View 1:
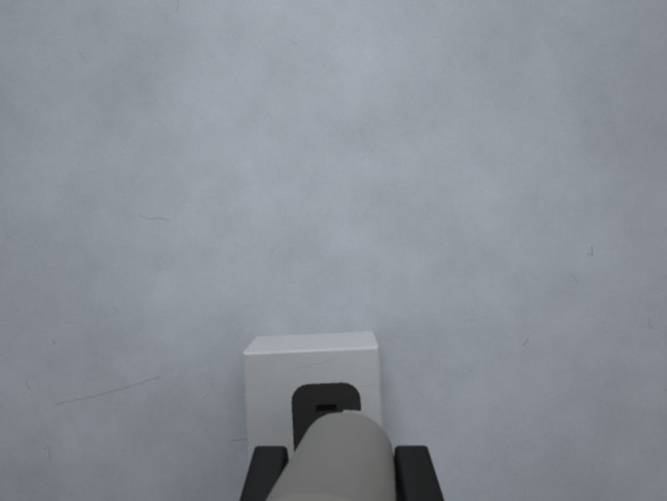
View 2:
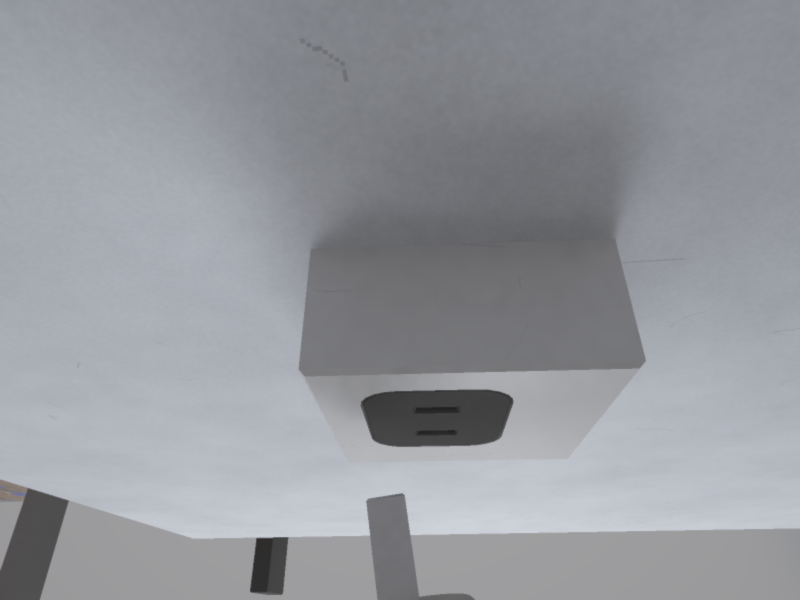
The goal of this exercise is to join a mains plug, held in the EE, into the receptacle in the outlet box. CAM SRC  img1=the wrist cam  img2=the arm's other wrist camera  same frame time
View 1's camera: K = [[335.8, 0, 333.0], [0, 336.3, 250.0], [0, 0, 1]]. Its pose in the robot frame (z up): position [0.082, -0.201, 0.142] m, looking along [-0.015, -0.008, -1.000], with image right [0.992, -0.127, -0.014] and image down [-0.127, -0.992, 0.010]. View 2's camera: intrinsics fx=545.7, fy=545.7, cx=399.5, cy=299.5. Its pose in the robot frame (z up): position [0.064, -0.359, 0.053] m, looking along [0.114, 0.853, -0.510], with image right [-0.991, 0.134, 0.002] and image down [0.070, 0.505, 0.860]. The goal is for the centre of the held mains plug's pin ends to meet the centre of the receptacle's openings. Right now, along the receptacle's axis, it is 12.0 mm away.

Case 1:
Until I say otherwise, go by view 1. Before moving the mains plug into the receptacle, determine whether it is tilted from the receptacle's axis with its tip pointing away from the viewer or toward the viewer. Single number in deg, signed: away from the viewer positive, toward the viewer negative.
8

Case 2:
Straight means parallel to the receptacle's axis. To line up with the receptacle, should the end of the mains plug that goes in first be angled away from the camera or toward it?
toward

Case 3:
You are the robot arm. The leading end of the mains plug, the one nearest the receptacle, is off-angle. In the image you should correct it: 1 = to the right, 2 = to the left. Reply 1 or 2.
2

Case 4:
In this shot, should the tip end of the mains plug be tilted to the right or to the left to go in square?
It should be tilted to the left.

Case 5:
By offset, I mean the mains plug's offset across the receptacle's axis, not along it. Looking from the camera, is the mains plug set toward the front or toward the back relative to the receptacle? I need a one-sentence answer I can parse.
It is set toward the front.

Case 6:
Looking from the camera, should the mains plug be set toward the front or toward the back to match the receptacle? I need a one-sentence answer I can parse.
It should be set toward the back.
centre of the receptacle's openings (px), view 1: (327, 426)
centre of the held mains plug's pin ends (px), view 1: (353, 433)
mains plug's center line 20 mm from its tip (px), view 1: (346, 463)
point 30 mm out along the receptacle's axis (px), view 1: (323, 485)
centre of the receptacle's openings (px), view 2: (436, 422)
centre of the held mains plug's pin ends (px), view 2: (386, 497)
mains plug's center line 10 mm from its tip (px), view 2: (394, 560)
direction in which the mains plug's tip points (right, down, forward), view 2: [-0.15, -0.91, 0.38]
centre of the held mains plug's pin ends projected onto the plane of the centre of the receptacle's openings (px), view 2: (387, 429)
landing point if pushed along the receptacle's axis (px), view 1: (351, 414)
